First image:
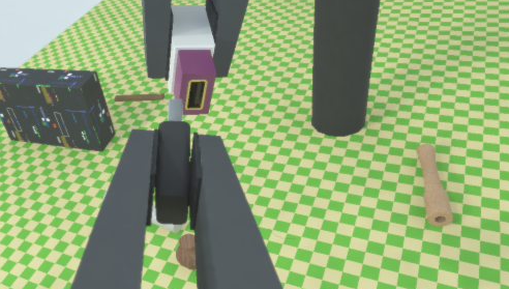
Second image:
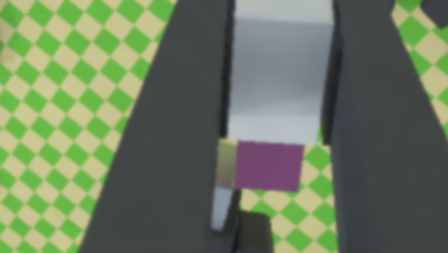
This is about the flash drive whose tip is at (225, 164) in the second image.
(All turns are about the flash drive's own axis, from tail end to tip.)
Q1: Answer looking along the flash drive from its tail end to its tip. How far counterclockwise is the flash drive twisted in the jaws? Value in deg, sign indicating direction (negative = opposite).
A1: 5
